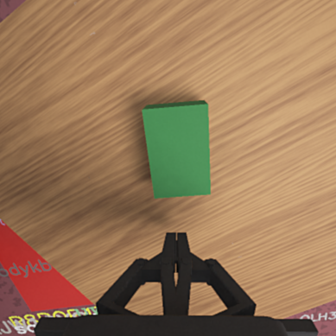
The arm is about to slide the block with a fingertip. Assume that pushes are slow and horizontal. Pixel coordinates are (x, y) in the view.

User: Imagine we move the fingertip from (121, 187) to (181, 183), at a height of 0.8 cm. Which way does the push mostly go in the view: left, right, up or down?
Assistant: right

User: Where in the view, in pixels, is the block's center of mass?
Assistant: (178, 149)

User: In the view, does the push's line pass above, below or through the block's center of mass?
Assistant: Below it

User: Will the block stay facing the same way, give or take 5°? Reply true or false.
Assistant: false
